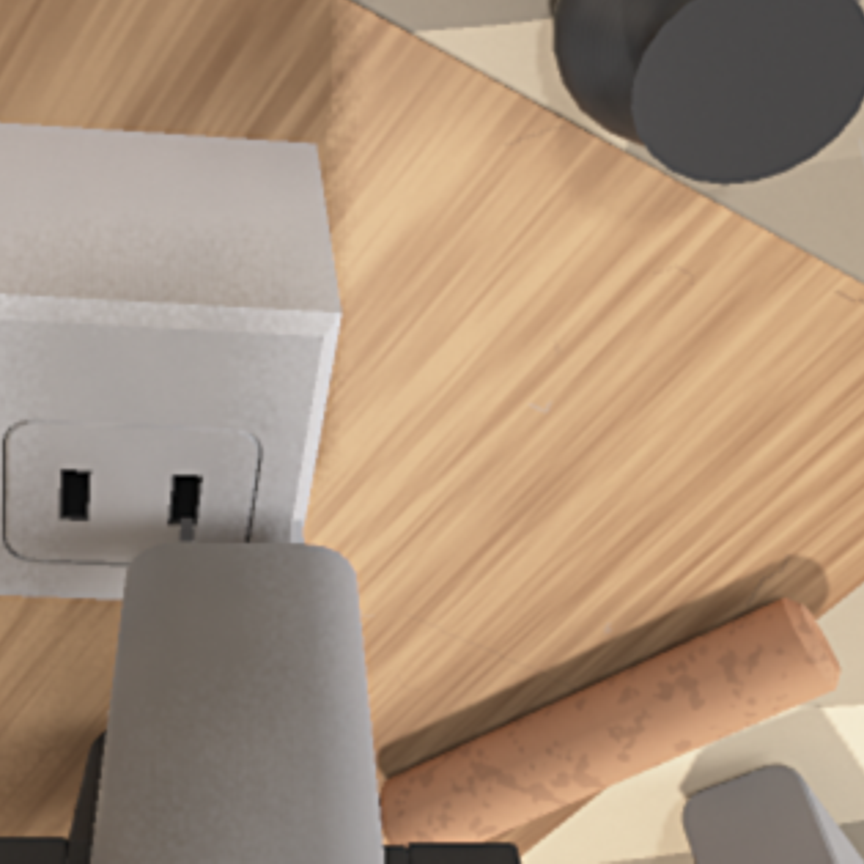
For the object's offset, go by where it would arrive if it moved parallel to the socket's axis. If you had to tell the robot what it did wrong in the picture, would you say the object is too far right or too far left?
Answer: I'd say it's too far right.

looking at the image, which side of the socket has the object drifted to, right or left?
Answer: right

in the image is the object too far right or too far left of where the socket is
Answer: too far right

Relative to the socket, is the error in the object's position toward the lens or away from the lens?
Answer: Away from the lens

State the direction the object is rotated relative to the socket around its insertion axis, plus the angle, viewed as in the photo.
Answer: counterclockwise, 5°

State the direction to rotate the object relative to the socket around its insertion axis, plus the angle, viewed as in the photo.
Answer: clockwise, 5°

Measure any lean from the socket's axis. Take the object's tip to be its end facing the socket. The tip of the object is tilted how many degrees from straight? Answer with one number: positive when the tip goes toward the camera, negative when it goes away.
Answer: -7°

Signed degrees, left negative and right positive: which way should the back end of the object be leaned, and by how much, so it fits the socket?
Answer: +3°

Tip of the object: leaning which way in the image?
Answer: Right

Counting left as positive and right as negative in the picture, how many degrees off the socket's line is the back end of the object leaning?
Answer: 3°
